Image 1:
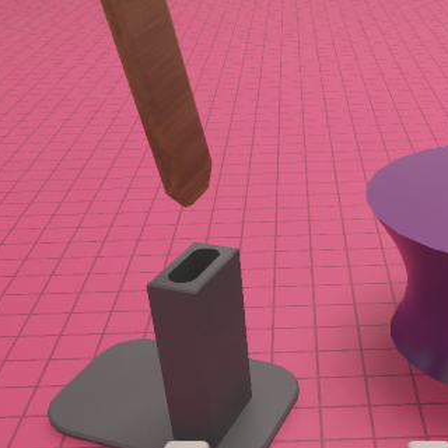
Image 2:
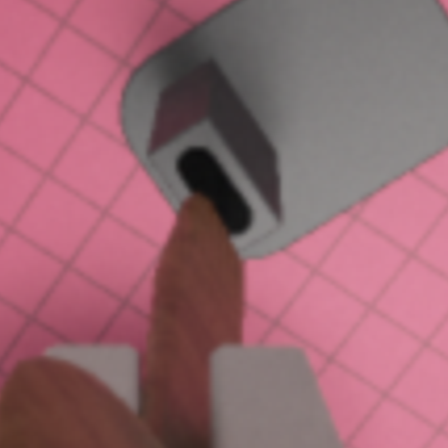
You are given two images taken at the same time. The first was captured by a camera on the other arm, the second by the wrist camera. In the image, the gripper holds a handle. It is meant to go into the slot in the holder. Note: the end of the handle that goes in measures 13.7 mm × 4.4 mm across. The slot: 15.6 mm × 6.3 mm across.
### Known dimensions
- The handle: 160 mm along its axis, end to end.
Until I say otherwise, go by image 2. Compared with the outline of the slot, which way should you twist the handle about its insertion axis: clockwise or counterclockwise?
Twist it counterclockwise.
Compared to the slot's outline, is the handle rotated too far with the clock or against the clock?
with
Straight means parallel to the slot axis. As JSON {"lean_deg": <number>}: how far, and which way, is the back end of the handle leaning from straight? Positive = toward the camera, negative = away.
{"lean_deg": 11}
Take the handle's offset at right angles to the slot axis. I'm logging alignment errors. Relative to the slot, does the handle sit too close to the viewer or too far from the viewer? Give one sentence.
It sits too far from the viewer.
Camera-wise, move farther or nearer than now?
Nearer
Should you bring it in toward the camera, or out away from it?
In toward the camera
